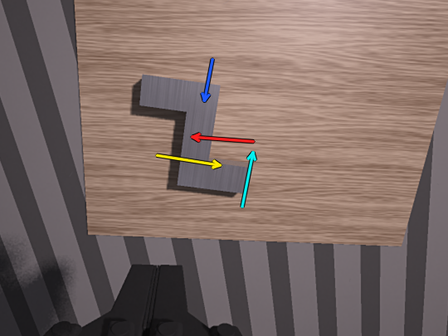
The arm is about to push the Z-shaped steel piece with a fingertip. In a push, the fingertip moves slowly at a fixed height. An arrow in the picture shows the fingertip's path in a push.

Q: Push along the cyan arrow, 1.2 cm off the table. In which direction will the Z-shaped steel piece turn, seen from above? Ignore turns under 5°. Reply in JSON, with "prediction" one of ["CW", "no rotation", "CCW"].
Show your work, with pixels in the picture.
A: The push goes from (242, 206) to (253, 152).
In the picture, it goes mostly up.
The center of mass is at (197, 135).
The push's line passes right of the center of mass.
Pushing up, right of the center of mass, turns it counterclockwise.
Answer: {"prediction": "CCW"}
